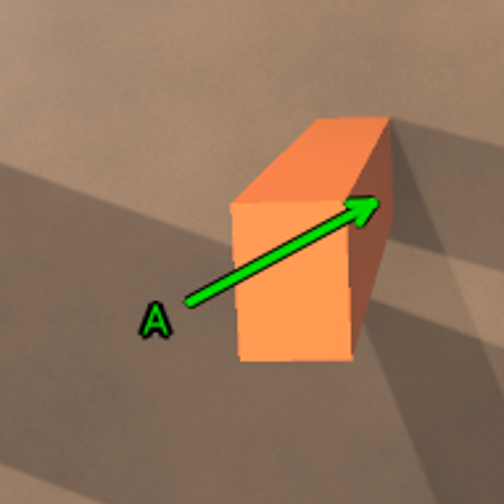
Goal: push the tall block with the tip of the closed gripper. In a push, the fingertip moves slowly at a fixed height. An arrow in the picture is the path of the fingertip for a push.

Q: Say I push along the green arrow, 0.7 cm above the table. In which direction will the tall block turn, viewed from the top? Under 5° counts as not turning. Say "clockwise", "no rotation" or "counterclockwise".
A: counterclockwise
